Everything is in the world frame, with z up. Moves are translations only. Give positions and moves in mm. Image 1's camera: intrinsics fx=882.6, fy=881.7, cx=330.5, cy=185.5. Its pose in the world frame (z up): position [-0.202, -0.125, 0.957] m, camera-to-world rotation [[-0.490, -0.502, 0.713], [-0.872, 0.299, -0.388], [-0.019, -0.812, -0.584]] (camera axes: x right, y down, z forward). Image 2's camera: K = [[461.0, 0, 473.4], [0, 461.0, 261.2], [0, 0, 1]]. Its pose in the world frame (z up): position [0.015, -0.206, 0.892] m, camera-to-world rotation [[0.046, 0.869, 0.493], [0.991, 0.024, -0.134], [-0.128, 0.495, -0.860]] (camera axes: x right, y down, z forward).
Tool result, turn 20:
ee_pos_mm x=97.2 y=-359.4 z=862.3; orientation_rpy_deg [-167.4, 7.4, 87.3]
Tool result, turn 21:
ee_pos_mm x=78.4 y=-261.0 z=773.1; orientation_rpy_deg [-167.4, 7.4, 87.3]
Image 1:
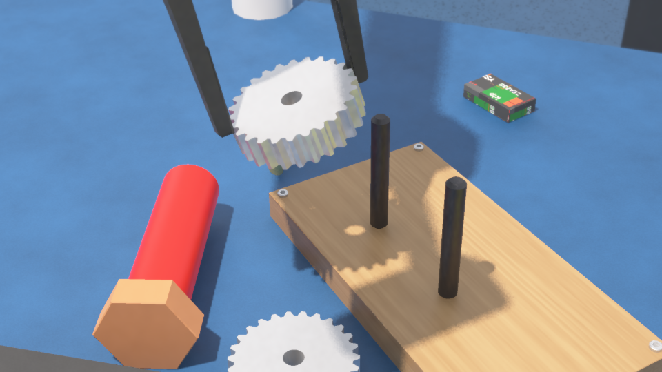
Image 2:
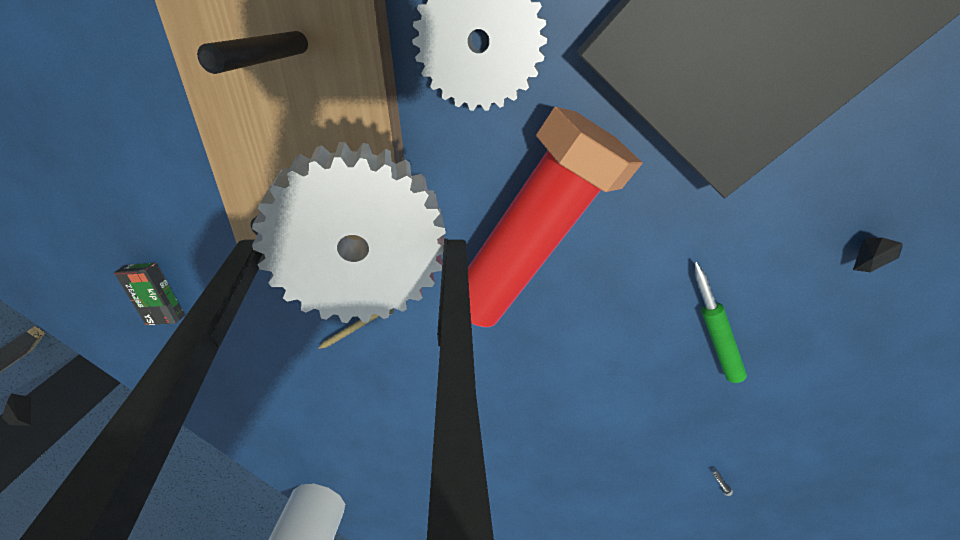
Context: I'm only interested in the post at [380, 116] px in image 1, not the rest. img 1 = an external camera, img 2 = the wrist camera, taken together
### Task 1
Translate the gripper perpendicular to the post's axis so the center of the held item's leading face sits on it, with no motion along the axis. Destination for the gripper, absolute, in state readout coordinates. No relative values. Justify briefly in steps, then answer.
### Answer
Now at x=78.4 y=-261.0 z=773.1
Move by x=8.5 y=-43.8 z=0.0
x: 78.4 + 8.5 = 86.9
y: -261.0 - 43.8 = -304.8
z: 773.1 + 0.0 = 773.1
Final answer: x=86.9 y=-304.8 z=773.1

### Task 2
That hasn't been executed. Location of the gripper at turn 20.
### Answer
x=97.2 y=-359.4 z=862.3

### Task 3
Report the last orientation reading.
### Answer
[-167.4, 7.4, 87.3]
